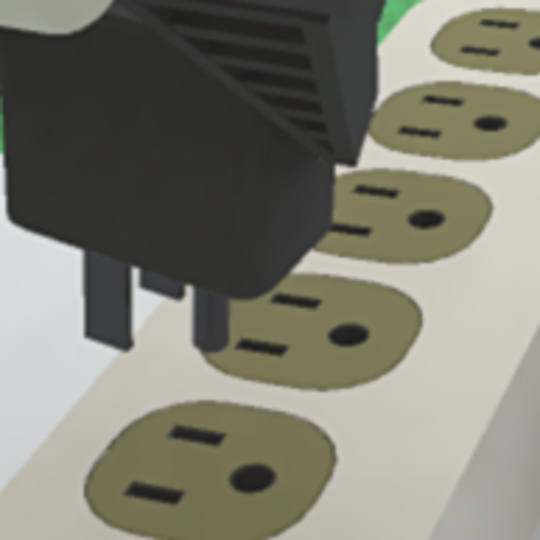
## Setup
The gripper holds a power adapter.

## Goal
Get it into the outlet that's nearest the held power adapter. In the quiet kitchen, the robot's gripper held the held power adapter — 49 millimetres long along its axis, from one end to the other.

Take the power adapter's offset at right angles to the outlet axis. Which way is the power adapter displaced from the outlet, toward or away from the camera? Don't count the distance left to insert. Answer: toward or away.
away
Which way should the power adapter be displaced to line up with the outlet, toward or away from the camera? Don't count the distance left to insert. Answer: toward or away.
toward
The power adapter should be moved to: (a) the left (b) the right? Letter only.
b
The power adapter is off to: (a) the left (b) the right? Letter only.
a
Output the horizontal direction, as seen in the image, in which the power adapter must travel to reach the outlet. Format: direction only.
right
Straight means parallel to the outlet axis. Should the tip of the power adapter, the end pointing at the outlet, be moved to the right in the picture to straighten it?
Yes
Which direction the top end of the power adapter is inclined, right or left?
It is inclined to the right.
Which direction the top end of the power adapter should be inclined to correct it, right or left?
It should be inclined to the left.
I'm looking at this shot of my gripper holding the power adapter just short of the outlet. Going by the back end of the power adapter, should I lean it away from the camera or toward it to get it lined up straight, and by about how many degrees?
Away from the camera, 4°
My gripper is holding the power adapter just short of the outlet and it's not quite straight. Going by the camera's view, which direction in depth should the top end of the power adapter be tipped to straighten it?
Away from the camera
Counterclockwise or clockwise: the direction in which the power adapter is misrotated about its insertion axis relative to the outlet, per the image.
clockwise
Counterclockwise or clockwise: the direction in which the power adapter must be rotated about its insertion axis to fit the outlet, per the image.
counterclockwise
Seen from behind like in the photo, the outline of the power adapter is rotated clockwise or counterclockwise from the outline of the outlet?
clockwise
